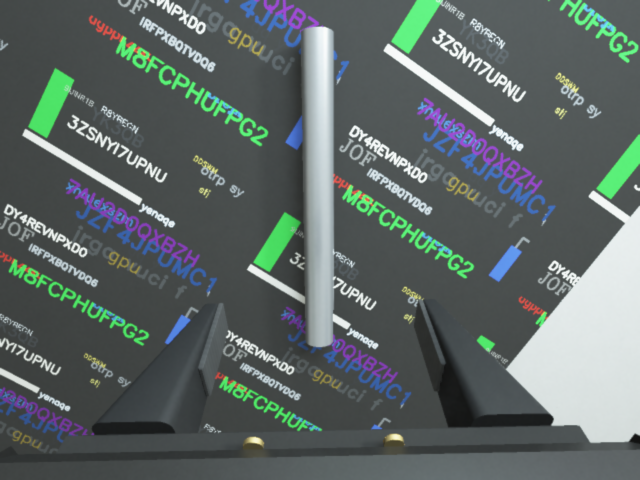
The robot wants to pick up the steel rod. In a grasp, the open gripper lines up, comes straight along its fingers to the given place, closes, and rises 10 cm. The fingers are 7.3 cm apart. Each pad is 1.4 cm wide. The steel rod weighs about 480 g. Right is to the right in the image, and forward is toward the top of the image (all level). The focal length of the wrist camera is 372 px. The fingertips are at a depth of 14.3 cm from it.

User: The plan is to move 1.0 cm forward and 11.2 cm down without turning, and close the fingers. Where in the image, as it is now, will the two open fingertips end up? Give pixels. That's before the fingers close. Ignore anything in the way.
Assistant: [264, 234] and [373, 231]

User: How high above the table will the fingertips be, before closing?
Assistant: 0.9 cm

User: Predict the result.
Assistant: It's held firmly, and lifts cleanly.

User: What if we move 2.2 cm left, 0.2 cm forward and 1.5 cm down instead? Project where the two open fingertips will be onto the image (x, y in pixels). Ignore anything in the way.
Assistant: [182, 297] and [355, 293]

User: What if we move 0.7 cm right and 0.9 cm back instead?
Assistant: [244, 336] and [431, 333]

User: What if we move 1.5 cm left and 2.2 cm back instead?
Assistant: [190, 368] and [374, 364]

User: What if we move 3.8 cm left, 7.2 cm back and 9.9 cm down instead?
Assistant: [210, 355] and [317, 353]
